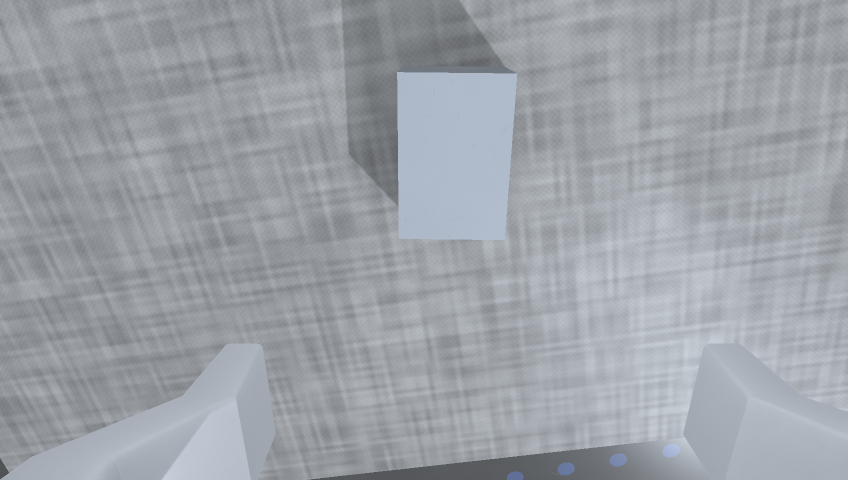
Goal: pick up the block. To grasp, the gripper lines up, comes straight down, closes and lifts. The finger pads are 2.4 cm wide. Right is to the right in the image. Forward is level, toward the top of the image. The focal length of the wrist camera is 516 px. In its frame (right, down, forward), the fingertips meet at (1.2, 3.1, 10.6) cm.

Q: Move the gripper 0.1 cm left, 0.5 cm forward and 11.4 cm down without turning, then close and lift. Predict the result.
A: It's held firmly, and lifts cleanly.

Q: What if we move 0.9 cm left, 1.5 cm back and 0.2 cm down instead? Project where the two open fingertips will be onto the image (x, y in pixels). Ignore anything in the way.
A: (237, 443) and (631, 444)

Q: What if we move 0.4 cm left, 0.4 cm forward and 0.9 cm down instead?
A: (261, 349) and (656, 349)
